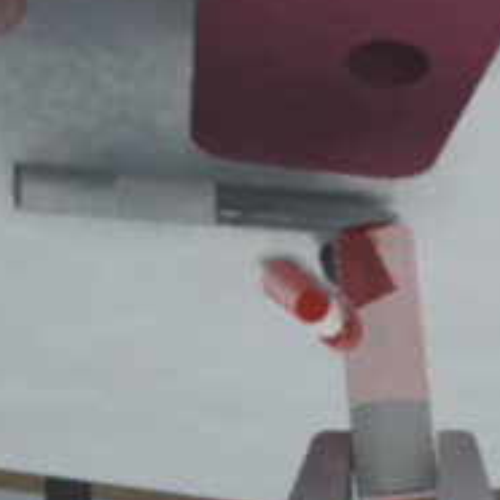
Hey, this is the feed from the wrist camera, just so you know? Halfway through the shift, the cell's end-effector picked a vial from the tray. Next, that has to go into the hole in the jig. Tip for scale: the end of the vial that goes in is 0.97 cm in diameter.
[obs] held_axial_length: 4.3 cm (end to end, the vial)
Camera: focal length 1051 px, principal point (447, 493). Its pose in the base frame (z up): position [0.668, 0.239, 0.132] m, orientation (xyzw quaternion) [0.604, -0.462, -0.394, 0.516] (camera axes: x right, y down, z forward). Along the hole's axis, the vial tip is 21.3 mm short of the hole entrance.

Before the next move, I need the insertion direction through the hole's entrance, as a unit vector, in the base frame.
[0.00, 0.00, -1.00]
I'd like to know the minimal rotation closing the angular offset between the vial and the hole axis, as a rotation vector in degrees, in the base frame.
[-7, 5, 0]
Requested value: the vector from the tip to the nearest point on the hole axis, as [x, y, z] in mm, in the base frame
[1.3, -1.3, 0.0]
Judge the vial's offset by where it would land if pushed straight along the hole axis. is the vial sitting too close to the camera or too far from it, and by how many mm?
too far from the camera, 1.0 mm
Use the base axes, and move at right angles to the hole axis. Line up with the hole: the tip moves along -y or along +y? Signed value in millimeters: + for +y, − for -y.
-1.3
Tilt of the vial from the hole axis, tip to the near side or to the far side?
near side
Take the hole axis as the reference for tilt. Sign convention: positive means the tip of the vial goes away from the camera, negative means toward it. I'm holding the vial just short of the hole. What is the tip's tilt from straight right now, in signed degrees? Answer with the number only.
-6.6
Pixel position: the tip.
(373, 232)
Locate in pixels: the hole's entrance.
(388, 64)
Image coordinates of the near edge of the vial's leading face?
(373, 221)
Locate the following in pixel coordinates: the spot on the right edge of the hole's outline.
(430, 65)
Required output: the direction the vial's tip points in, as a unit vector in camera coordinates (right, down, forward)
[-0.10, -0.99, 0.03]
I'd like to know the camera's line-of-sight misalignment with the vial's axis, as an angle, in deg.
73.8 deg
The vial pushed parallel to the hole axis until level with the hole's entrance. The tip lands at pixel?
(375, 68)
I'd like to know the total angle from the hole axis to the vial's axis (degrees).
8.9 deg
